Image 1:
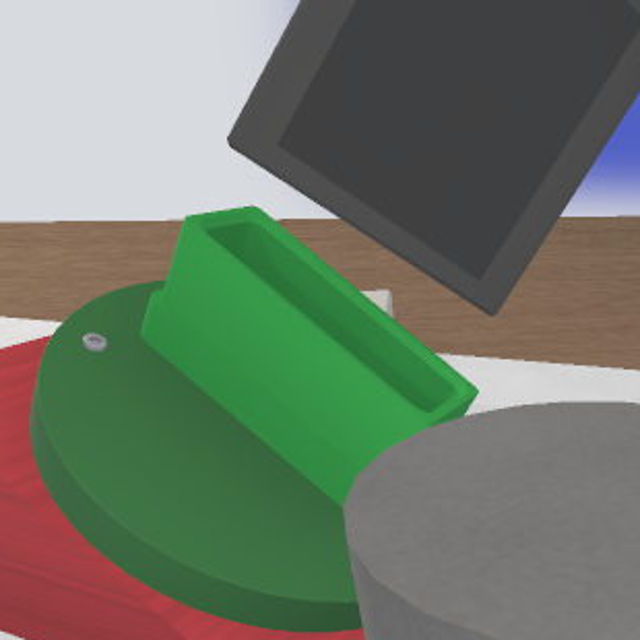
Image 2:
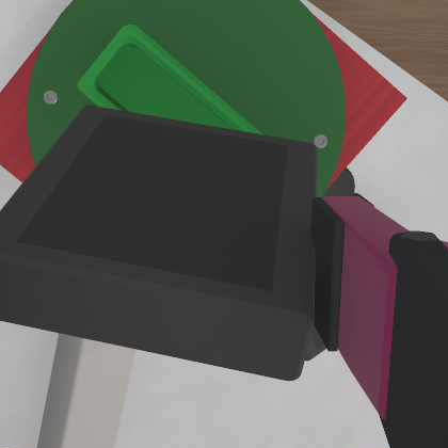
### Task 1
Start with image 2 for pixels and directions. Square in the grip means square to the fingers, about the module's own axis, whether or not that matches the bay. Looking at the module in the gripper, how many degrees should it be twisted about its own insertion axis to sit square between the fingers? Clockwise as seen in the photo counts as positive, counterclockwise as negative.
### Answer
-6°
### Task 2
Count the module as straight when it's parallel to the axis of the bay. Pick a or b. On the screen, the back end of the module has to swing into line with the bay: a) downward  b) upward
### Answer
b
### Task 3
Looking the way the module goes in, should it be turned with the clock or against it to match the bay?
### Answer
With it
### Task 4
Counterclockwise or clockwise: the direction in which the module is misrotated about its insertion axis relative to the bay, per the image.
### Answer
counterclockwise
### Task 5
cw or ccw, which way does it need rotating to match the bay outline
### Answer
cw
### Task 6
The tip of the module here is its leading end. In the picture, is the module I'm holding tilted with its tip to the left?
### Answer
No
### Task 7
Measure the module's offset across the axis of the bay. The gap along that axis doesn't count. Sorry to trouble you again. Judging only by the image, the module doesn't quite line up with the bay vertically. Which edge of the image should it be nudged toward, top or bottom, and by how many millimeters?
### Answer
Top, 3 mm
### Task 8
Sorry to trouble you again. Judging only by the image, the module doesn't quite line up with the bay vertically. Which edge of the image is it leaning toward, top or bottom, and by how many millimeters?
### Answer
Bottom, 3 mm
